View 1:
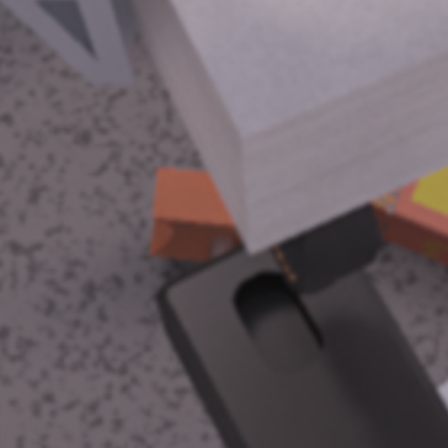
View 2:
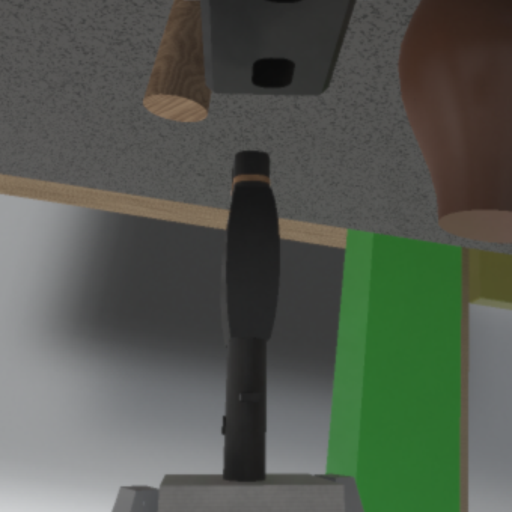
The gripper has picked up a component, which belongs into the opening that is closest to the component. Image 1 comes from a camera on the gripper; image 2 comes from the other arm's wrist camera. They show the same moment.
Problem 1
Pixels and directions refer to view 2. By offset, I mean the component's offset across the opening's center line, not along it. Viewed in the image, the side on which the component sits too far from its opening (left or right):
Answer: Left
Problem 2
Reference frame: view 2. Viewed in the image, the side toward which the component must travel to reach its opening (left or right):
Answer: Right
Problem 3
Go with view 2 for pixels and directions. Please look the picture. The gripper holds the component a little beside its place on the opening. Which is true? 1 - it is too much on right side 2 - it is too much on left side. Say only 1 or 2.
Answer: 2
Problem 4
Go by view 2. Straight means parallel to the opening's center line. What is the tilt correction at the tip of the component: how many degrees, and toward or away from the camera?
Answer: 2° toward the camera
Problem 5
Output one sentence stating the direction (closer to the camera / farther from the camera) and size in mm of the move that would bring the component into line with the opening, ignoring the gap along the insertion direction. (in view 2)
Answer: Move it 1.4 mm closer to the camera.
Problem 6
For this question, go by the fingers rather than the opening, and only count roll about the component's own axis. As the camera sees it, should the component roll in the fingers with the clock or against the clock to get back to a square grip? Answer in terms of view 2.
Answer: with the clock
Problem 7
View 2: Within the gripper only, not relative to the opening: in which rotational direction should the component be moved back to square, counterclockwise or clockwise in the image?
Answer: Clockwise
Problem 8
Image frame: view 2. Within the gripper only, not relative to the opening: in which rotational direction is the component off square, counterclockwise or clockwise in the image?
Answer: Counterclockwise
